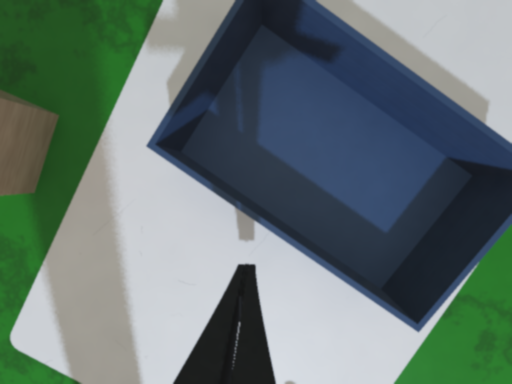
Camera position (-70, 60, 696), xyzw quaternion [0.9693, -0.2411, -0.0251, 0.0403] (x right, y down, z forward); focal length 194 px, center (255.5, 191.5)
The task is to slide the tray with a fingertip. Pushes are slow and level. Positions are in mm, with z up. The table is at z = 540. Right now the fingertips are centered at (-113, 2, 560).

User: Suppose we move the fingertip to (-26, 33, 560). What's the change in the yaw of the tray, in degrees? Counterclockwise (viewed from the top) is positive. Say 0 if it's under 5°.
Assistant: 11

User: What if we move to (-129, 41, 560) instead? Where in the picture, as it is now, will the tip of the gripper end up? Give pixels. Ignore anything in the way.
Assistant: (202, 237)

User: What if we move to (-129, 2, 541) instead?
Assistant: (231, 270)
